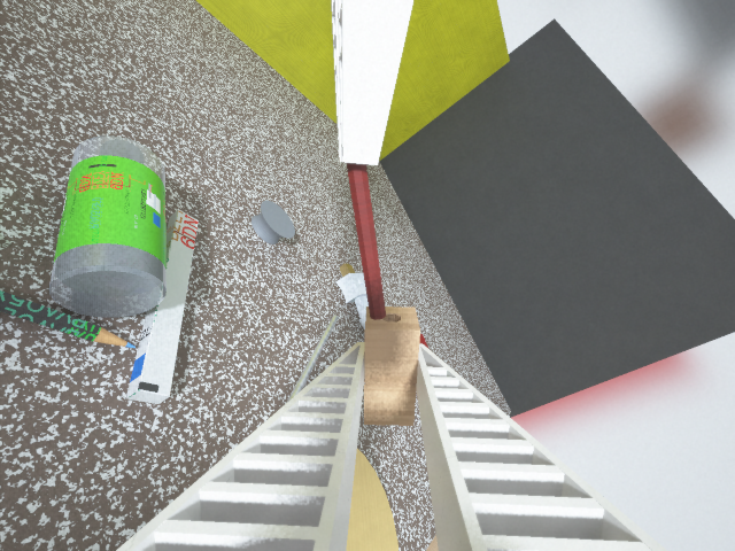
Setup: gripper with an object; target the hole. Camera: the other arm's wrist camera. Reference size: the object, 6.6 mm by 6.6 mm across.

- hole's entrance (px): (391, 317)
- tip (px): (378, 315)
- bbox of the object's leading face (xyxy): [369, 311, 386, 319]
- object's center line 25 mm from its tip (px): (369, 259)
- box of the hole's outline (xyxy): [382, 313, 401, 321]
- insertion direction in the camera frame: [-0.02, 0.94, 0.33]
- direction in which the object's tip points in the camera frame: [0.13, 0.90, 0.42]
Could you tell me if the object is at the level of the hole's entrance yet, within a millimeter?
yes
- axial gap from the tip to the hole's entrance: 0.8 mm
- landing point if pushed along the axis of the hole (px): (377, 317)
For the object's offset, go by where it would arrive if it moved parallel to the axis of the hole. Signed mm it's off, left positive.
5.6 mm
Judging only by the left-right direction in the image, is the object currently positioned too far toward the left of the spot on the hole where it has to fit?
Yes
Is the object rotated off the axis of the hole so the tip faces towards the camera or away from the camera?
away
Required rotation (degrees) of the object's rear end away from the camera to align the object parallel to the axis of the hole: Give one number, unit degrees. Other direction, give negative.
6
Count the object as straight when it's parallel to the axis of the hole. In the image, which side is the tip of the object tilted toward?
Right
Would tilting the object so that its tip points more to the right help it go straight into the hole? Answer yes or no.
no
